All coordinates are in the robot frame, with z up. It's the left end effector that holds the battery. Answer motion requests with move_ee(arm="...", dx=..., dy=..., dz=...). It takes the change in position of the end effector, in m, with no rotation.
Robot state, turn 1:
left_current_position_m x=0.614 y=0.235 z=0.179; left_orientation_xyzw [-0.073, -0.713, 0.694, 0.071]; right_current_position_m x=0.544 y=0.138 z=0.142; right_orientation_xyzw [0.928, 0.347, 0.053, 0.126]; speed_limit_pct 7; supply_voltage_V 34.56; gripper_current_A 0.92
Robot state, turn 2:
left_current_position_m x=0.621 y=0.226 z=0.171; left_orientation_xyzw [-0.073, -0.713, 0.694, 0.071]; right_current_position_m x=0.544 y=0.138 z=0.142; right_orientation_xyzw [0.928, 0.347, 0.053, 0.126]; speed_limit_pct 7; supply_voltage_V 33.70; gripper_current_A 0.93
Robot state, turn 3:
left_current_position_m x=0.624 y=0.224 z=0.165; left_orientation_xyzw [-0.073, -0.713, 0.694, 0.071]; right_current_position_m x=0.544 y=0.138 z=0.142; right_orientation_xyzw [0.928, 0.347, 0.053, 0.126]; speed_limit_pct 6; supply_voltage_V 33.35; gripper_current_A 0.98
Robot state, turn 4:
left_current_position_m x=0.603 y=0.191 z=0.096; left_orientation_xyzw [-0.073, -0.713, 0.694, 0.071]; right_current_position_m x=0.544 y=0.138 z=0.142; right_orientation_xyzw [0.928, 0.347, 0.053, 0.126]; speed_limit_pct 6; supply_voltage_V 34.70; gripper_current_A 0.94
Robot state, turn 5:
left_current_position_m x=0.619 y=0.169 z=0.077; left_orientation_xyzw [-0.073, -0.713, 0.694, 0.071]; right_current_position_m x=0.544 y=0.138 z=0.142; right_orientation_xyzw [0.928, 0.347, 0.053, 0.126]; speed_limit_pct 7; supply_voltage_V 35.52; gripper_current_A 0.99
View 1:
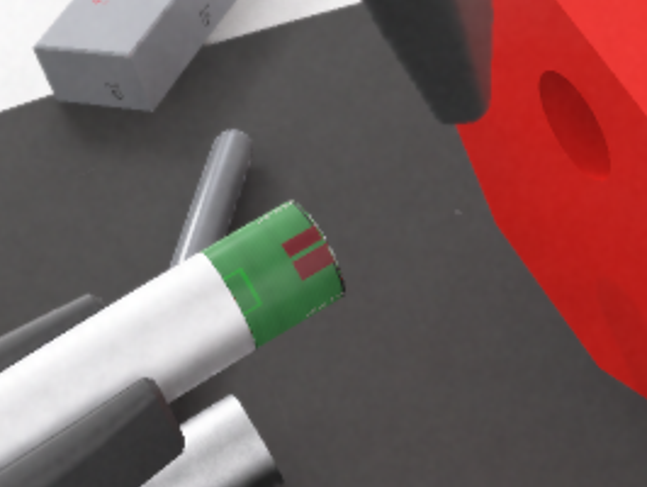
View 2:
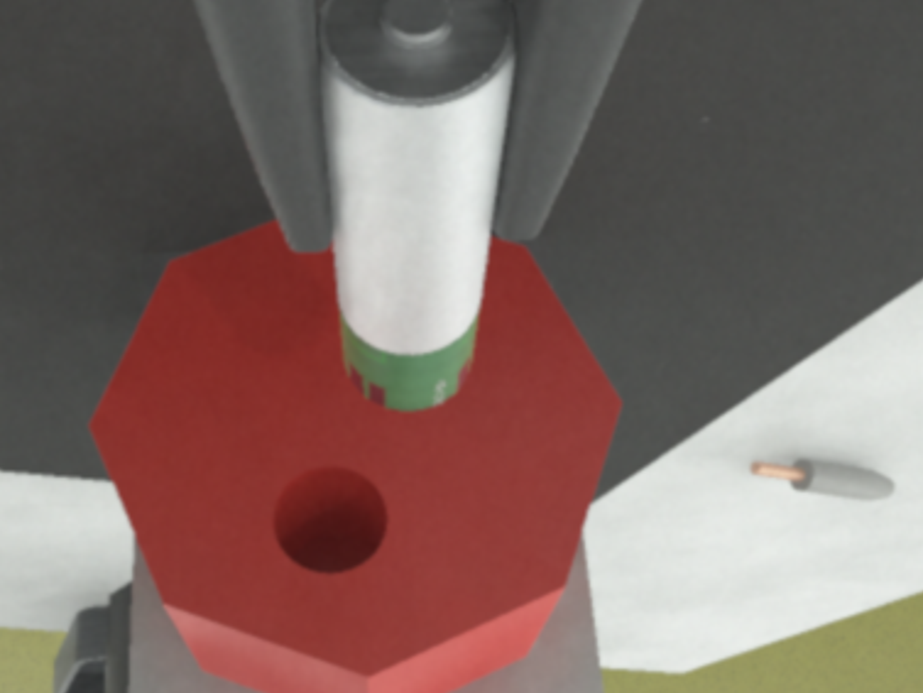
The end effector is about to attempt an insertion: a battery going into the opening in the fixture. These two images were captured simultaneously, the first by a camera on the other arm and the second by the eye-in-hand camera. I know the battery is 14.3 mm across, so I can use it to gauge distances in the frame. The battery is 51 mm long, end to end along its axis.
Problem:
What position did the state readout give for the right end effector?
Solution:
x=0.544 y=0.138 z=0.142
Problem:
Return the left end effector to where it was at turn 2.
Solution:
move_ee(arm="left", dx=0.002, dy=0.057, dz=0.094)
